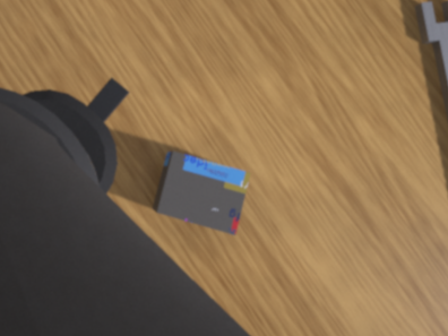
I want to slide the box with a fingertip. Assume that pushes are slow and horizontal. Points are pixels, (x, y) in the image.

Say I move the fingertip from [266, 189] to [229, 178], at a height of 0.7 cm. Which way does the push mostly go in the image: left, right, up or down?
left

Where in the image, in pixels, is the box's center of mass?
[199, 191]

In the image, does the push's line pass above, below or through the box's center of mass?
Above it

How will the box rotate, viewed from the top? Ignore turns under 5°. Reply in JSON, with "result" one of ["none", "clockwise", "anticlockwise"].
{"result": "anticlockwise"}
